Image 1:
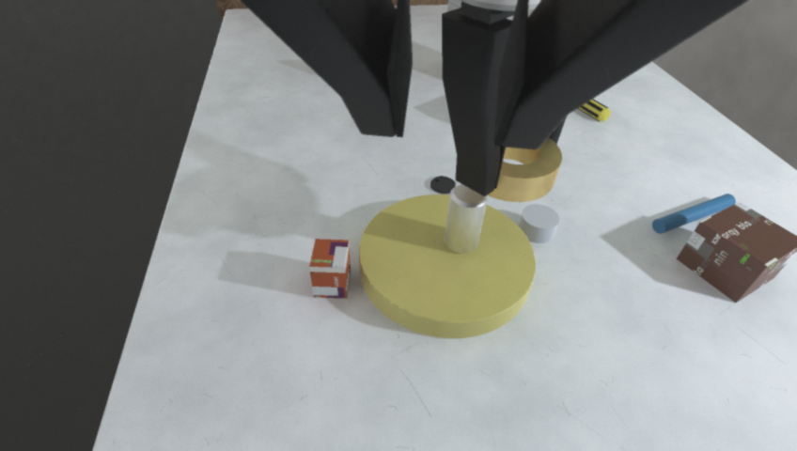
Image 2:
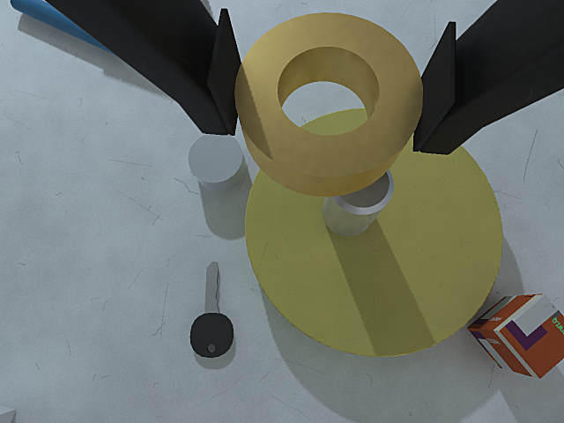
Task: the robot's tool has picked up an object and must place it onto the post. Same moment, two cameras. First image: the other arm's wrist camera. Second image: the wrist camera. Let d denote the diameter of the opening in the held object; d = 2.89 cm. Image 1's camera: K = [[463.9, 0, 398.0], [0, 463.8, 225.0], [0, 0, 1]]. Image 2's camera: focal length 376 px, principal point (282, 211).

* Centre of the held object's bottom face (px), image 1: (508, 173)
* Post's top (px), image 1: (469, 193)
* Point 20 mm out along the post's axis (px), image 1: (474, 166)
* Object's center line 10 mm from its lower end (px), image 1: (512, 159)
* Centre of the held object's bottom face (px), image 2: (323, 119)
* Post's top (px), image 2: (362, 181)
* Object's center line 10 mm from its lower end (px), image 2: (326, 102)
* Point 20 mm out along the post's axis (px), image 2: (372, 159)
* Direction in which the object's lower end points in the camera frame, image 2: [0.03, 0.27, 0.96]
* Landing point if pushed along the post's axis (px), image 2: (320, 139)
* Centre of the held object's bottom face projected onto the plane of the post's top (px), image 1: (503, 192)
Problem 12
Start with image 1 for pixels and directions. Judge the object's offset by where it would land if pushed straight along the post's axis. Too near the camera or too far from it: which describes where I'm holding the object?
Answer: Too far from it.
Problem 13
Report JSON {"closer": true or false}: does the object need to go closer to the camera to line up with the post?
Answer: {"closer": true}
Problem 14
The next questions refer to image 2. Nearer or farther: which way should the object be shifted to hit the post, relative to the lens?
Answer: Nearer
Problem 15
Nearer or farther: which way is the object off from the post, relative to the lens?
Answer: Farther
